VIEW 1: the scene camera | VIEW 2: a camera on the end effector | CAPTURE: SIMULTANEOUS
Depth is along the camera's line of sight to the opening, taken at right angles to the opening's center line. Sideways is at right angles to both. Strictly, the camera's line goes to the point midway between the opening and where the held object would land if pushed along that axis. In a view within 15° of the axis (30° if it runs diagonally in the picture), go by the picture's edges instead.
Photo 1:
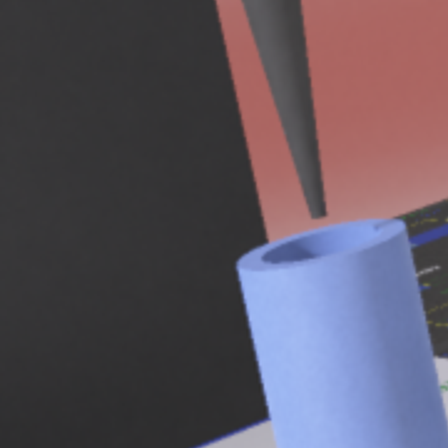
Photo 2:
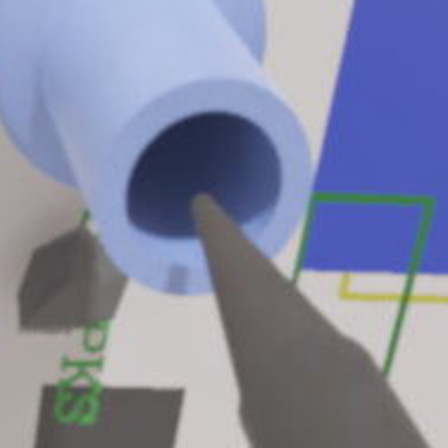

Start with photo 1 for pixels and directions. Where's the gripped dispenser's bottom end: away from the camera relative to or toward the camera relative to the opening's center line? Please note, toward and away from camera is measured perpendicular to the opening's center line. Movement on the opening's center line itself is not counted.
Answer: Toward
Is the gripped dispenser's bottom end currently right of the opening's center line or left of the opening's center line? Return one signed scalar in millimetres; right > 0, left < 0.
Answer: 0.4
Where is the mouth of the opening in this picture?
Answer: x=321, y=244
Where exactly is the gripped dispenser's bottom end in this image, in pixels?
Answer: x=319, y=217
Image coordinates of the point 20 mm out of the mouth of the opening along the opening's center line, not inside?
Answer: x=286, y=84
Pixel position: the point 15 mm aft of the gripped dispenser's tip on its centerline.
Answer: x=293, y=97
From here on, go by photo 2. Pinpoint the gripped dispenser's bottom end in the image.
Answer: x=201, y=204
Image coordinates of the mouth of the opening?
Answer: x=203, y=191
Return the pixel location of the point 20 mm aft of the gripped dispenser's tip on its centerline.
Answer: x=247, y=286
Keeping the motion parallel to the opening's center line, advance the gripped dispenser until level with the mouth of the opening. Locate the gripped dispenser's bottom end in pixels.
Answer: x=194, y=191
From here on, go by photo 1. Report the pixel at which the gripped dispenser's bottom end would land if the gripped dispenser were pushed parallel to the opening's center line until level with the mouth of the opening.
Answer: x=325, y=244
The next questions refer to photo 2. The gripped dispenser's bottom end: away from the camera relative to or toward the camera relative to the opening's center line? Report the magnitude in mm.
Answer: 0.5 mm toward
